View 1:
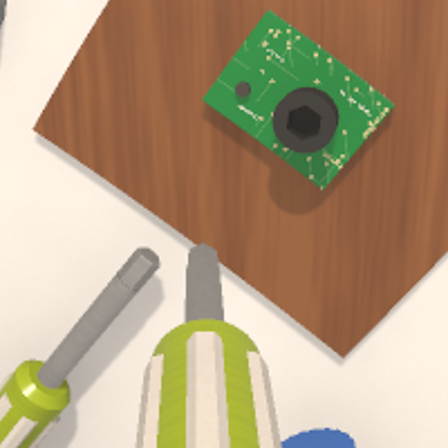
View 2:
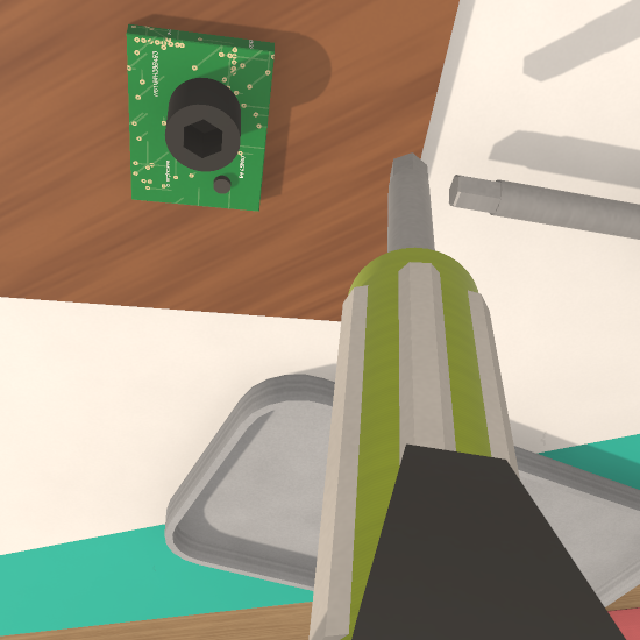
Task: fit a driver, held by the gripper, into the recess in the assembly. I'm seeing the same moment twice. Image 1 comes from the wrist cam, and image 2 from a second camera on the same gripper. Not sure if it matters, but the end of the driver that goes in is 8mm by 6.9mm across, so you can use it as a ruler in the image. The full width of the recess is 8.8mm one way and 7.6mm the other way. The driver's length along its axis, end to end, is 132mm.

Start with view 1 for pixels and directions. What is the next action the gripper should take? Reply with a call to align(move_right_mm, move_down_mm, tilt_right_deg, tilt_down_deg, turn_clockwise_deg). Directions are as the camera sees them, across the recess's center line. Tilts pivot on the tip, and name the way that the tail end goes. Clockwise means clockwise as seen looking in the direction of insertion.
align(22.2, -35.1, -14, 1, 0)
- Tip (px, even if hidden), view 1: (202, 257)
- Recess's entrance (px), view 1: (303, 122)
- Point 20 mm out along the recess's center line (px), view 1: (293, 138)
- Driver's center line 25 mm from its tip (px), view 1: (203, 296)
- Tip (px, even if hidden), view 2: (408, 170)
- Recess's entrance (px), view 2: (202, 139)
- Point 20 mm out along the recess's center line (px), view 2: (198, 196)
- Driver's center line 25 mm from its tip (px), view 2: (410, 219)
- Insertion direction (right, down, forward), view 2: [-0.08, -0.75, 0.66]
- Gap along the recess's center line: 4.8 mm
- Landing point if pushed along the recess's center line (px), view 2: (405, 157)
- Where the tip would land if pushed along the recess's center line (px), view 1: (206, 250)

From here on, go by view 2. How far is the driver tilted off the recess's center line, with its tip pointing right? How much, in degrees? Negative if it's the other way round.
6

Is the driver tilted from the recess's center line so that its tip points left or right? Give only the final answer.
Right
